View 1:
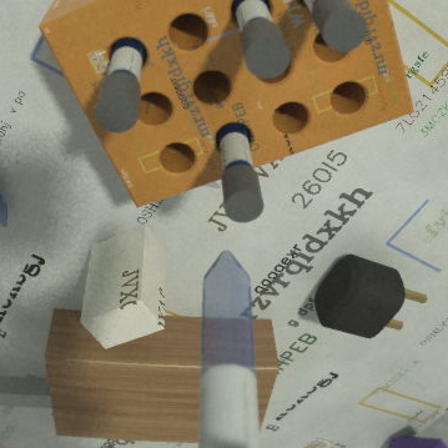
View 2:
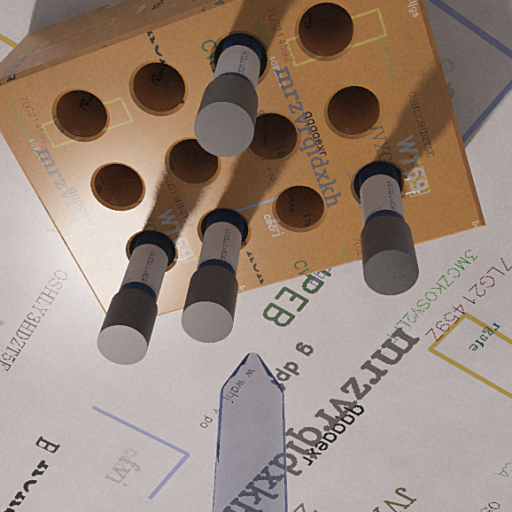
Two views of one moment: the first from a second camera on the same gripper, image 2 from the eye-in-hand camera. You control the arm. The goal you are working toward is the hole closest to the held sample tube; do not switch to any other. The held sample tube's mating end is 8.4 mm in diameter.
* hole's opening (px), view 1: [212, 88]
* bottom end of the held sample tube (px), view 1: [226, 254]
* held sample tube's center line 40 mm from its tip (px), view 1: [229, 436]
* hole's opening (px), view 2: [271, 138]
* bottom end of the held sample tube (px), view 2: [252, 358]
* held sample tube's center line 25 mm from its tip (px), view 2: [250, 505]
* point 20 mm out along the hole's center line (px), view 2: [266, 182]
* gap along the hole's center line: 71.6 mm
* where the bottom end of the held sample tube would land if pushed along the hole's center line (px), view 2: [275, 139]
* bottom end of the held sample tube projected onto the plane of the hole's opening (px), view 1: [209, 88]
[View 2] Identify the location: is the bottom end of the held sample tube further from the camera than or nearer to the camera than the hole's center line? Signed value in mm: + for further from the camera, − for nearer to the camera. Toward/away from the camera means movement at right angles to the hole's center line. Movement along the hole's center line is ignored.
0.1
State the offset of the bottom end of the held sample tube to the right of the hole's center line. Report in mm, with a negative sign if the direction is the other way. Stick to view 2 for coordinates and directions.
0.8
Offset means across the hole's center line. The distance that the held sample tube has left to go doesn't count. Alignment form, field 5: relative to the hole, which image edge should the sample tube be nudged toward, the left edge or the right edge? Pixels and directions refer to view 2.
Left edge
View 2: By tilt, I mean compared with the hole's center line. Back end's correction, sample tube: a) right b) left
b
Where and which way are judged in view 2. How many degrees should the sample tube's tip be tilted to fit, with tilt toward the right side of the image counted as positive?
3°
